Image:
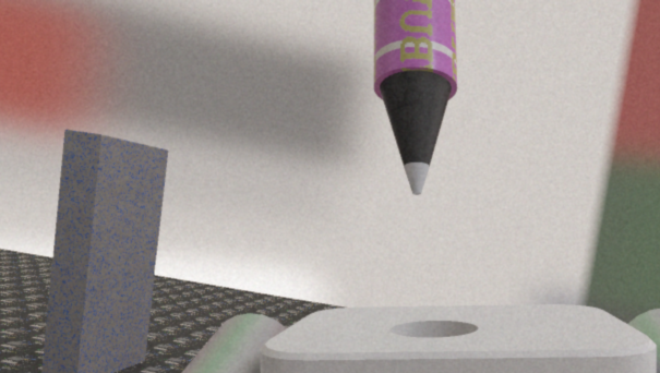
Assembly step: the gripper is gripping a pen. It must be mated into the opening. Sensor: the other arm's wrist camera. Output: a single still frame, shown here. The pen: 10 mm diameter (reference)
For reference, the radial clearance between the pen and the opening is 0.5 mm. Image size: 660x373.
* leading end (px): (416,193)
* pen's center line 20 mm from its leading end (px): (415,36)
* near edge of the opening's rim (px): (434,337)
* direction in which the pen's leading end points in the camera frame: [0.02, 0.98, -0.18]
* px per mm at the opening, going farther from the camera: 1.5
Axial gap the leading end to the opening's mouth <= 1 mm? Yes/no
no
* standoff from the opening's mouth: 0.0166 m
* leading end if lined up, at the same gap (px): (431,195)
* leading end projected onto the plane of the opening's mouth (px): (419,335)
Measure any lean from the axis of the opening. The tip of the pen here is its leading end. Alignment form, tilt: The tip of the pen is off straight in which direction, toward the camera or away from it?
The tip is off straight by 14° toward the camera.
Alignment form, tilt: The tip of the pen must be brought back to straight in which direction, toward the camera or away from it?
The tip must be brought back 14° away from the camera.
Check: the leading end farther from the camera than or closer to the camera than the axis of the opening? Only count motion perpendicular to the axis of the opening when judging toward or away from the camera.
closer
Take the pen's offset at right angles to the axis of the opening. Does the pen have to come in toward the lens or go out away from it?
out
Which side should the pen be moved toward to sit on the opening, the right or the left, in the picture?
right
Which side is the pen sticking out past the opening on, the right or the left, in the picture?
left
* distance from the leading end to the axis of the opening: 0.0047 m
